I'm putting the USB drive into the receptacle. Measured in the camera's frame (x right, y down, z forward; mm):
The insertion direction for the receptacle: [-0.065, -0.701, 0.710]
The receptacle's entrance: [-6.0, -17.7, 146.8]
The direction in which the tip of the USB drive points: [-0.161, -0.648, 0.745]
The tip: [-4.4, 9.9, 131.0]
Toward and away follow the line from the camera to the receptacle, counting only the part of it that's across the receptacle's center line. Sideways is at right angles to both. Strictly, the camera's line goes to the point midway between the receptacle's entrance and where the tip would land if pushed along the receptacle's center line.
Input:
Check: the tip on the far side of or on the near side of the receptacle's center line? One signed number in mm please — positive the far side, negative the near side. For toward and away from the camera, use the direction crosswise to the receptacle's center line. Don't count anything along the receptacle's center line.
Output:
+9
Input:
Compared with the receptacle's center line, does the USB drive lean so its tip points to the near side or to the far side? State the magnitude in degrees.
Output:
4 degrees to the far side
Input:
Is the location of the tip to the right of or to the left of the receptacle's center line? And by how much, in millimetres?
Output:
0 mm
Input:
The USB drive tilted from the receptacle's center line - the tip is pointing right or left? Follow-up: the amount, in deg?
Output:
6 degrees left
